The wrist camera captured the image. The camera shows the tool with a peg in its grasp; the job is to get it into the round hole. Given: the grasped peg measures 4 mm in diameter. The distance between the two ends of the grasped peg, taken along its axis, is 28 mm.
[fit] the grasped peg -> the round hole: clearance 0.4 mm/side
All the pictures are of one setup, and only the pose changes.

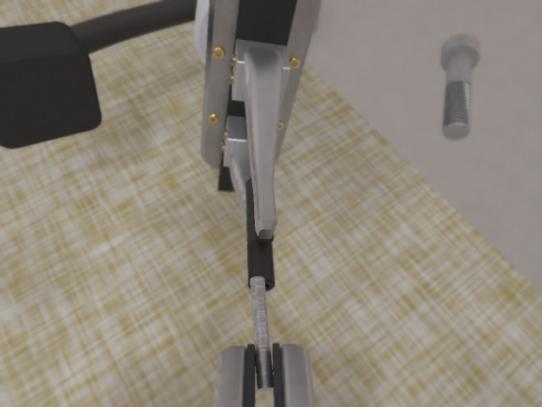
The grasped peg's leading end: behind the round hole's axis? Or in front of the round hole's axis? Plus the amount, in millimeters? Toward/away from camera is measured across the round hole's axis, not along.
8.5 mm in front
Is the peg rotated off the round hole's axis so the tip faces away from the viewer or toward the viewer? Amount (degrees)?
0 degrees
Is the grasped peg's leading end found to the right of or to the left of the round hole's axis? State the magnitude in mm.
1.1 mm left
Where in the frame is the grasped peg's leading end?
[257, 279]
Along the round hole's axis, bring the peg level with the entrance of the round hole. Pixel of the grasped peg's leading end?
[257, 274]
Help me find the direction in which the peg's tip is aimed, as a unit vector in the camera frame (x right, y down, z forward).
[-0.09, -0.80, 0.60]
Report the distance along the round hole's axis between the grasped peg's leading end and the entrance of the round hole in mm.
1.6 mm

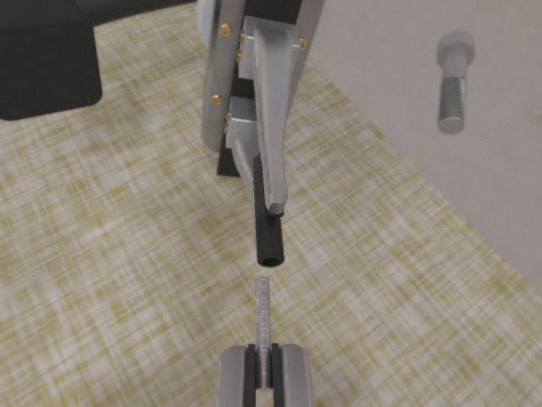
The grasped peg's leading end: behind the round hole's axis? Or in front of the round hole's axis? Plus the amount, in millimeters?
2.6 mm in front
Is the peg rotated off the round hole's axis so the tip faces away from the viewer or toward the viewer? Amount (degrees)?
0 degrees
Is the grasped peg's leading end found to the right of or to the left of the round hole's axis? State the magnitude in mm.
2.8 mm left
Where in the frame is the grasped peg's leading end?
[262, 279]
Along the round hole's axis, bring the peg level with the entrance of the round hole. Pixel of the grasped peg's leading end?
[261, 258]
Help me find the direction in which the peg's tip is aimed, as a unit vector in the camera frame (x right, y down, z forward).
[-0.03, -0.80, 0.60]
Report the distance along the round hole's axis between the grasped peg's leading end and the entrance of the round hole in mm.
6.5 mm

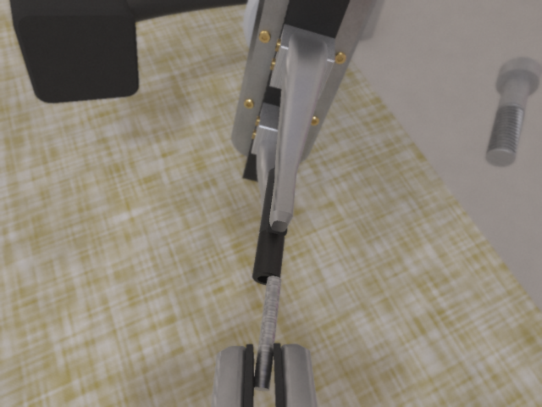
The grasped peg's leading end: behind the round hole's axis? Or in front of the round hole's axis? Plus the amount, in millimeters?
3.3 mm in front
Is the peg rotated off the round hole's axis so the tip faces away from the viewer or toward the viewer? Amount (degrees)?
0 degrees
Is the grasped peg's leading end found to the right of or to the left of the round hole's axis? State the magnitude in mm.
2.3 mm right
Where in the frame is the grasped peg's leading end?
[274, 279]
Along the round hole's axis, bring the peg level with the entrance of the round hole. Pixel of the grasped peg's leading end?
[274, 275]
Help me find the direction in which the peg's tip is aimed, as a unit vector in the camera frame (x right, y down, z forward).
[0.12, -0.80, 0.59]
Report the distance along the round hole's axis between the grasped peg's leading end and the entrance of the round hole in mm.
1.1 mm

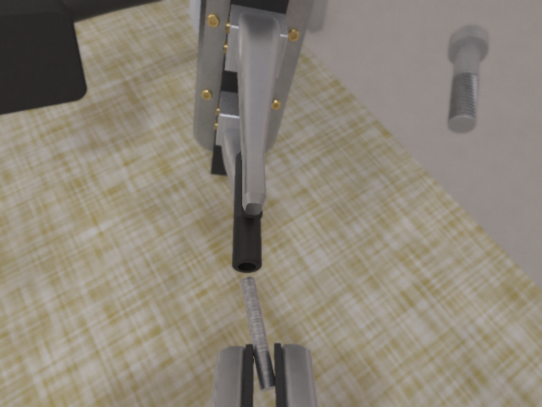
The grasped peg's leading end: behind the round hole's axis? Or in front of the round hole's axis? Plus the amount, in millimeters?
4.3 mm behind
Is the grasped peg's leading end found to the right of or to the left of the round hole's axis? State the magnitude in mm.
0.2 mm right
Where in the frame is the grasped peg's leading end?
[247, 280]
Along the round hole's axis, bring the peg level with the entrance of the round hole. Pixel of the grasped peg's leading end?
[247, 274]
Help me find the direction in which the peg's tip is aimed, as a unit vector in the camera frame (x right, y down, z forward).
[-0.21, -0.79, 0.58]
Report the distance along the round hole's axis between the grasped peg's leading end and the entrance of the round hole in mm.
1.9 mm

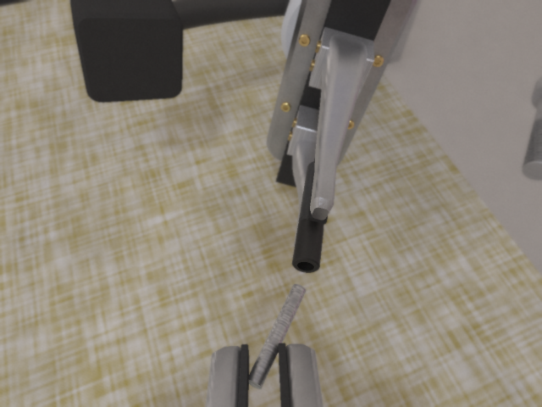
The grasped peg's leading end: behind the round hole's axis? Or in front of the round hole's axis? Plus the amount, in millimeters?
0.6 mm behind
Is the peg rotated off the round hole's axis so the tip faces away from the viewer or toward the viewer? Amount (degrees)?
4 degrees away
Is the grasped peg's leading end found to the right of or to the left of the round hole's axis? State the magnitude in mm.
0.9 mm left
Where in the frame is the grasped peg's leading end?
[299, 288]
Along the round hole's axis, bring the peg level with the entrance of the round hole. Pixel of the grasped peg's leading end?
[302, 266]
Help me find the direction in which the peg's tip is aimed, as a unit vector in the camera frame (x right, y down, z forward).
[0.42, -0.66, 0.62]
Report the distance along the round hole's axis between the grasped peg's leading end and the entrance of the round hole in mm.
6.9 mm

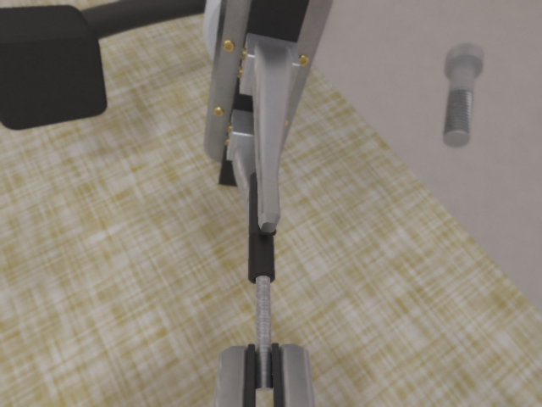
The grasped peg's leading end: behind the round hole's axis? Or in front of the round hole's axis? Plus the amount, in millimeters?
7.9 mm in front
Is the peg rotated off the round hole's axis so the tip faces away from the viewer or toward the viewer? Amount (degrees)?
0 degrees
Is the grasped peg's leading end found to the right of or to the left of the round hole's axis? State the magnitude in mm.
0.3 mm right
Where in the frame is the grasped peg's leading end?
[262, 279]
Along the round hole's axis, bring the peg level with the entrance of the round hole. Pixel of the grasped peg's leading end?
[262, 267]
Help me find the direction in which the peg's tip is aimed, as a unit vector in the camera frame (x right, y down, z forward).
[-0.02, -0.80, 0.60]
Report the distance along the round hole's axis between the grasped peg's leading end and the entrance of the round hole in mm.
3.5 mm

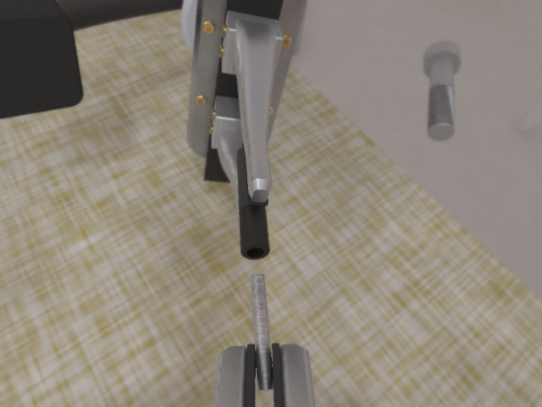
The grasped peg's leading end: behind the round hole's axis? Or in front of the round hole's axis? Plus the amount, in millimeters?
2.7 mm behind
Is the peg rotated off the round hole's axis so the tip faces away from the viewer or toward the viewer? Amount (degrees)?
11 degrees toward
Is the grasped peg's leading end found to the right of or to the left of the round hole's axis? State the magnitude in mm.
0.1 mm right
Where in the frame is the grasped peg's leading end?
[257, 275]
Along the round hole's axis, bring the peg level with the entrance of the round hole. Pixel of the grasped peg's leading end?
[256, 257]
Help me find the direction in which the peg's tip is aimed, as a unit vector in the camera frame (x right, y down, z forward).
[-0.09, -0.87, 0.48]
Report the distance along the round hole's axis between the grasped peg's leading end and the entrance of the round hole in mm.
5.7 mm
